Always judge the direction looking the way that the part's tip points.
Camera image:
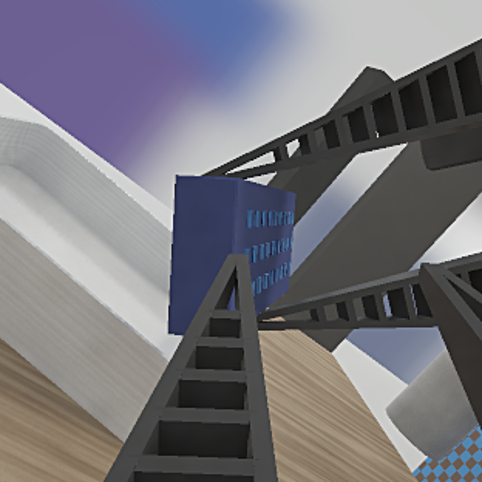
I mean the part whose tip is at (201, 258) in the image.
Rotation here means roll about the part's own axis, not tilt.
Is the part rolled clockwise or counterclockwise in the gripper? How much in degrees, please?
Counterclockwise, 17.0°
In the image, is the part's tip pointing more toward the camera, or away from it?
Toward
